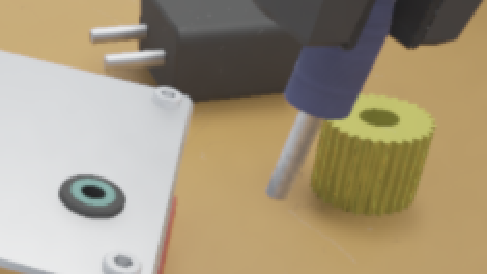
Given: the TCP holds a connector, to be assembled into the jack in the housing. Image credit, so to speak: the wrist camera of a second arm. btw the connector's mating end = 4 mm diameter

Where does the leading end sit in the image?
[275, 196]
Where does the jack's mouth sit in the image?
[93, 192]
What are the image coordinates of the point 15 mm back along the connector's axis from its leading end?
[309, 119]
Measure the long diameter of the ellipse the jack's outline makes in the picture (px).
26
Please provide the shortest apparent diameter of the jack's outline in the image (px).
15
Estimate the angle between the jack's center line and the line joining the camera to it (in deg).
56.3
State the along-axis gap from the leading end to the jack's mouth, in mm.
1.1
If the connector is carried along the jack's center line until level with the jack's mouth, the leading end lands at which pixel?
[273, 202]
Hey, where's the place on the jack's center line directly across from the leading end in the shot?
[94, 186]
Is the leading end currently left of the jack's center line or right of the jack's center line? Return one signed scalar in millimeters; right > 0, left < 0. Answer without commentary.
+29.0
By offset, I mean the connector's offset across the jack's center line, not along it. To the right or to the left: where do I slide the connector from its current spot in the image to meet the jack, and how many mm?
To the left, 29.0 mm
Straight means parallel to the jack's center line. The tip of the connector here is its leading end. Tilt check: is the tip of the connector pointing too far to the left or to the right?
left
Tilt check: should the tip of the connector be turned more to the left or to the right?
right
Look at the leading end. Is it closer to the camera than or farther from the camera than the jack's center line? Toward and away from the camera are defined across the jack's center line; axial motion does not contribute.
farther
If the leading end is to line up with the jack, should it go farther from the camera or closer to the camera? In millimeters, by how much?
12.9 mm closer
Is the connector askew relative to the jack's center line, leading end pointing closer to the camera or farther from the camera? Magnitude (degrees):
1.2° closer
